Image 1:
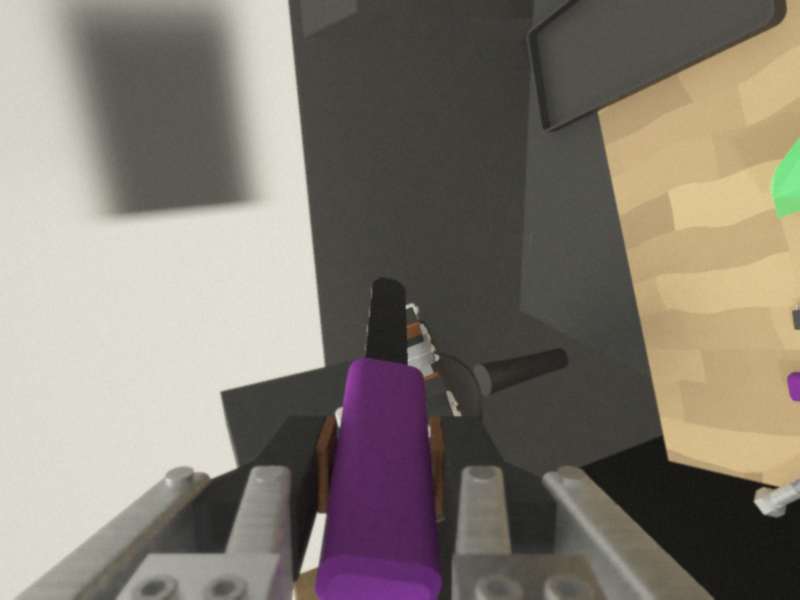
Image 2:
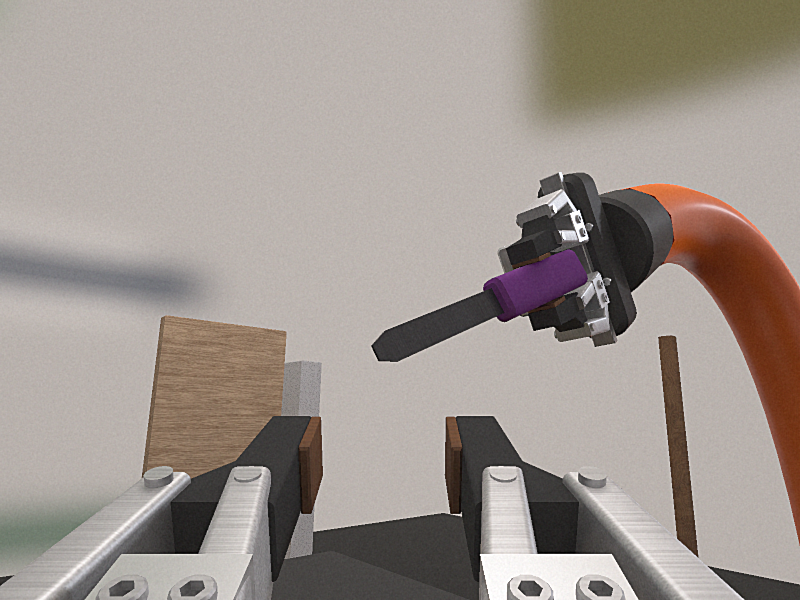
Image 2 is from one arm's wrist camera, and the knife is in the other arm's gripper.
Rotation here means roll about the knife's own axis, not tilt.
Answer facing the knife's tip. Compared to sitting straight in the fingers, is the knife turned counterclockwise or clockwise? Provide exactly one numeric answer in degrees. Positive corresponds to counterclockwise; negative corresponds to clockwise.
12.5
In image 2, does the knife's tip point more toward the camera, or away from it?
Toward
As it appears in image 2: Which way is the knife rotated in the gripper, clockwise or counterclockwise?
Counterclockwise
